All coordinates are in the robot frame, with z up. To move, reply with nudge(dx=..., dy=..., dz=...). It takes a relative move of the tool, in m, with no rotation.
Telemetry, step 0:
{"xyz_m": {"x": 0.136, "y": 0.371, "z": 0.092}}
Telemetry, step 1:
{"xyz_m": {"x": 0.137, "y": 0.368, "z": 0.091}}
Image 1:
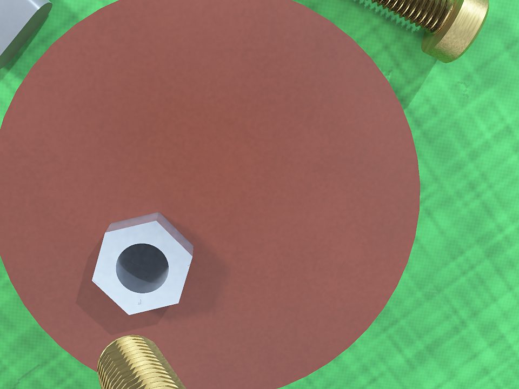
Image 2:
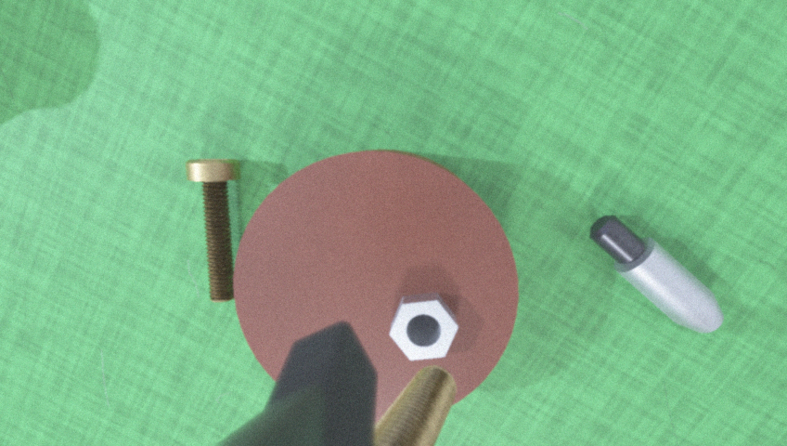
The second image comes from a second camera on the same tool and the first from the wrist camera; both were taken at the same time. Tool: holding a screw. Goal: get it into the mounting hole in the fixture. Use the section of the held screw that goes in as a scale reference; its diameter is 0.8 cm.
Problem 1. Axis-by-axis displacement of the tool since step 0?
{"x": 0.001, "y": -0.003, "z": -0.001}
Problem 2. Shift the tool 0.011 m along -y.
nudge(dx=0.000, dy=-0.011, dz=0.000)
